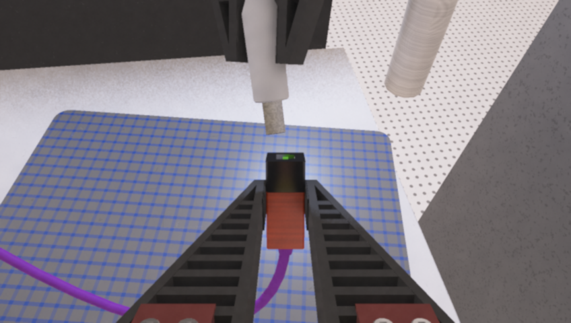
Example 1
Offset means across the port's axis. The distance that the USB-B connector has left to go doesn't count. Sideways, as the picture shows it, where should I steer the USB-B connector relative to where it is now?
Further right
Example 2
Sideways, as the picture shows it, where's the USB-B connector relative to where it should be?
Too far left
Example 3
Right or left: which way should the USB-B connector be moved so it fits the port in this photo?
right
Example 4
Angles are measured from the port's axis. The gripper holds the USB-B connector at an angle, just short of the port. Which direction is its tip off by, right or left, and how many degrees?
Right, 7 degrees
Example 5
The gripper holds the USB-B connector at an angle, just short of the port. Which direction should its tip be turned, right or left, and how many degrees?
Left, 7 degrees
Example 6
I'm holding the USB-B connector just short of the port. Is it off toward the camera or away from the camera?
It's off toward the camera.
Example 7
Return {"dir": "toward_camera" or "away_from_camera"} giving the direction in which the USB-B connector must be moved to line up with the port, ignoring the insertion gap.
{"dir": "away_from_camera"}
